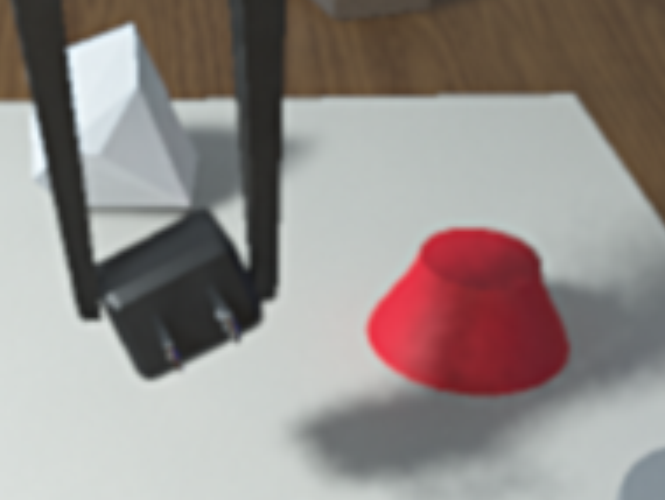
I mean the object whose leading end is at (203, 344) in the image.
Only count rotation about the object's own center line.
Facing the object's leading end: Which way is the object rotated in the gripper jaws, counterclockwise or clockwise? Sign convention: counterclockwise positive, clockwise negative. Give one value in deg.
21

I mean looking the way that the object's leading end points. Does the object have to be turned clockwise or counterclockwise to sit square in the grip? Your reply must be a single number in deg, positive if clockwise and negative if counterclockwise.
-21

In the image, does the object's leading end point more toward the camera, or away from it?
Toward
